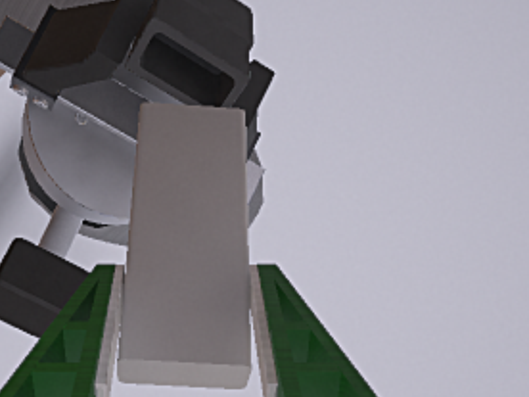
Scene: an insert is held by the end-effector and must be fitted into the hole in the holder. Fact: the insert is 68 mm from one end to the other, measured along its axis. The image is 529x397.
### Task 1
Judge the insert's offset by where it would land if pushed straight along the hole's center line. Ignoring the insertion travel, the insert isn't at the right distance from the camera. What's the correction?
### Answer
Bring it closer to the camera.
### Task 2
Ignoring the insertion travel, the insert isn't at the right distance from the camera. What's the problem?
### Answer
It's too far from the camera.
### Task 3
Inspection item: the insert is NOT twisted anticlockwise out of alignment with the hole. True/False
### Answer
False
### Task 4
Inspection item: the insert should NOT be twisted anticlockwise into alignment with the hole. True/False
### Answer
True
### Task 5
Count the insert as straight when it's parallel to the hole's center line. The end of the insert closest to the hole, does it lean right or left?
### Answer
It leans left.
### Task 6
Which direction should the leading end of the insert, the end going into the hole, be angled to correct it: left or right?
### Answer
right
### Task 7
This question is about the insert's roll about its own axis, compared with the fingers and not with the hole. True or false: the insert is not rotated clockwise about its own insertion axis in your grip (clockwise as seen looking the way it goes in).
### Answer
False
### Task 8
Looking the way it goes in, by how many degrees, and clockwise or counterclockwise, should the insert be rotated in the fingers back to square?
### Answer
It should be rotated 4° counterclockwise back to square.
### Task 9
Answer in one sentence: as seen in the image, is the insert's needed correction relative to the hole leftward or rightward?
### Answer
Its needed correction is leftward.
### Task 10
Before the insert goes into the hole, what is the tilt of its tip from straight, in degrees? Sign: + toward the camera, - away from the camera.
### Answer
+20°
